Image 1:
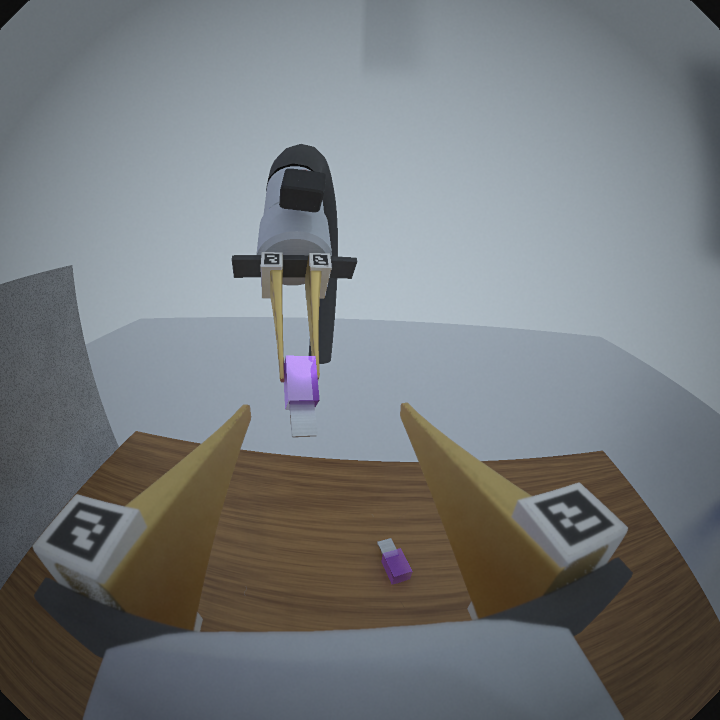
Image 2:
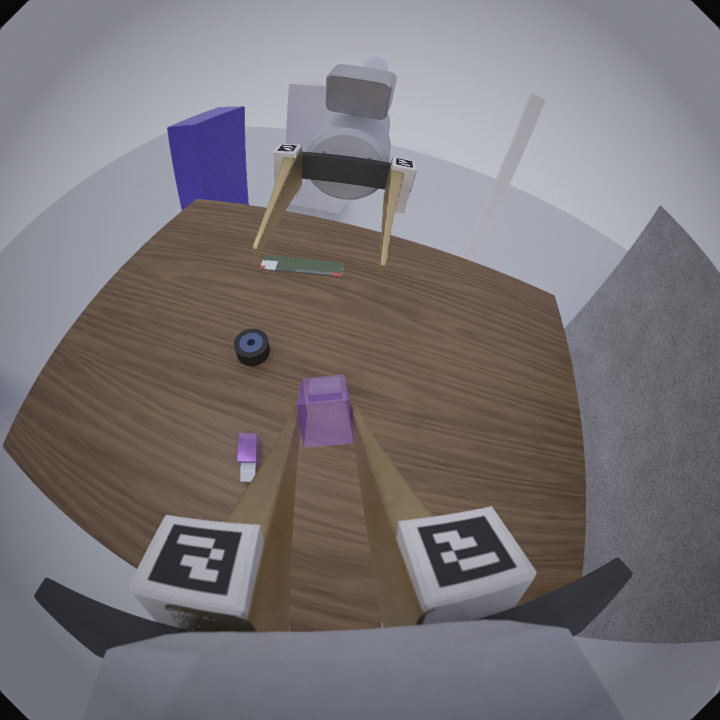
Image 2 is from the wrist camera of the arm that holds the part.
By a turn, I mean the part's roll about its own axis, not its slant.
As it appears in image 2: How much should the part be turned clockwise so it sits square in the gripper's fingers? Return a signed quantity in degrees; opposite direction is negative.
5.2
